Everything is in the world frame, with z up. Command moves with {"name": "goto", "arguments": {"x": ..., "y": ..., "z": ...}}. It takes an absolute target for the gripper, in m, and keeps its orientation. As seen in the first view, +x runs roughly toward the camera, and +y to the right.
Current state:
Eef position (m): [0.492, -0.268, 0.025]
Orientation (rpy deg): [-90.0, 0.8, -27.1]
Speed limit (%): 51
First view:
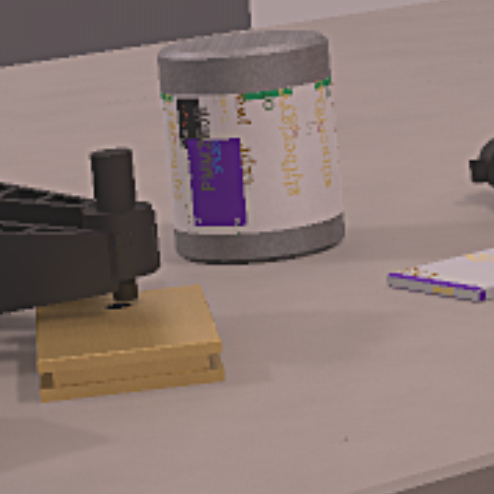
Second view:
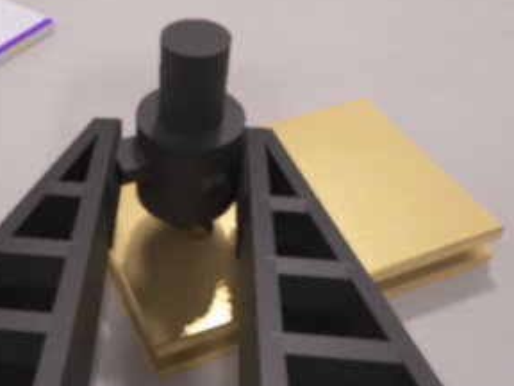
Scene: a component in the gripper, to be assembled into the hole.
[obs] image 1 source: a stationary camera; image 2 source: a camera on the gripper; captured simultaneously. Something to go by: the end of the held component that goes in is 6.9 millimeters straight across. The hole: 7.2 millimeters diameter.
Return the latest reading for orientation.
[-90.0, 0.8, -27.1]

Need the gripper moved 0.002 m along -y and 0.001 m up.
{"name": "goto", "arguments": {"x": 0.492, "y": -0.270, "z": 0.026}}
